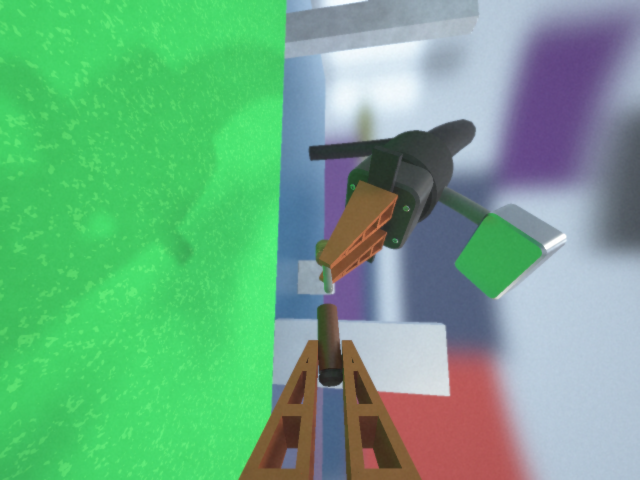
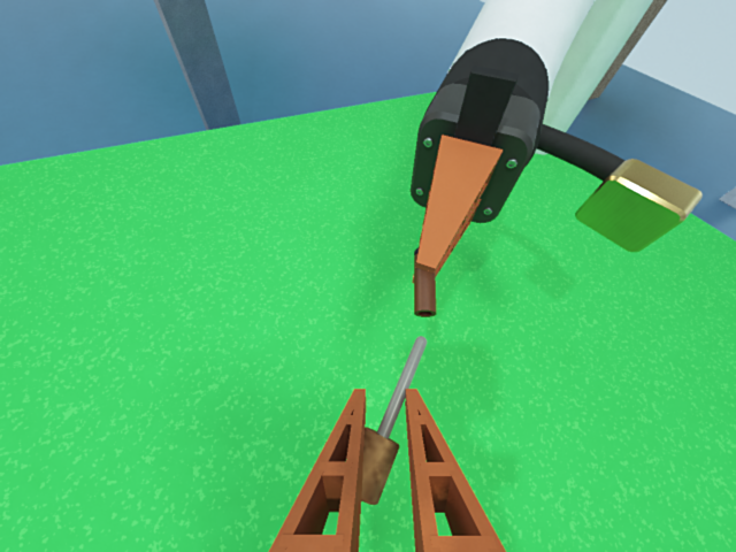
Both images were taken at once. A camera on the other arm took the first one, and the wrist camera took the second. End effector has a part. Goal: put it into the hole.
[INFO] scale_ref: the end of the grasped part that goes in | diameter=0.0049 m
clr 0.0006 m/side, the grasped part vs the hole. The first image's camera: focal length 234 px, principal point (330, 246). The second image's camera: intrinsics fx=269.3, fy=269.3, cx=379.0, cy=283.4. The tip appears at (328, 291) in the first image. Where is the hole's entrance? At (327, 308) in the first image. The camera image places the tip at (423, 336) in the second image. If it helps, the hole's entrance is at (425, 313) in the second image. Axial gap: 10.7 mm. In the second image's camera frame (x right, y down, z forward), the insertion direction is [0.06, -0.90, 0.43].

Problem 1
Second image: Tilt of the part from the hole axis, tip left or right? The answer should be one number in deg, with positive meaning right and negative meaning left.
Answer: 22
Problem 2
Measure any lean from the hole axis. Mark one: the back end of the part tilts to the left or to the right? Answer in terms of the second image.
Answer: left
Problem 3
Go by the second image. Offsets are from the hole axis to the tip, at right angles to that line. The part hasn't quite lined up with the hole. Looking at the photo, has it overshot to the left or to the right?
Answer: It has overshot to the left.
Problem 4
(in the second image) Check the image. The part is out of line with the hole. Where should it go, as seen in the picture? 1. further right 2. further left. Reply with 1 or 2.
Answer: 1
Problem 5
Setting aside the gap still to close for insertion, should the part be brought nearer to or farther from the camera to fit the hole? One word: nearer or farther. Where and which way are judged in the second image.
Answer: farther
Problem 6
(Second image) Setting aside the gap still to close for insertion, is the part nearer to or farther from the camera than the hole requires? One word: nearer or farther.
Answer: nearer
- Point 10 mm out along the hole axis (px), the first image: (326, 291)
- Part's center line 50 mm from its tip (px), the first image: (325, 252)
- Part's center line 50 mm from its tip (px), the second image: (369, 466)
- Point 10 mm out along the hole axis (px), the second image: (425, 336)
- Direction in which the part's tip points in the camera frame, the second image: [0.43, -0.82, 0.38]
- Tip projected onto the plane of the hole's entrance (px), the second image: (422, 312)
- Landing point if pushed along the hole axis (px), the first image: (330, 309)
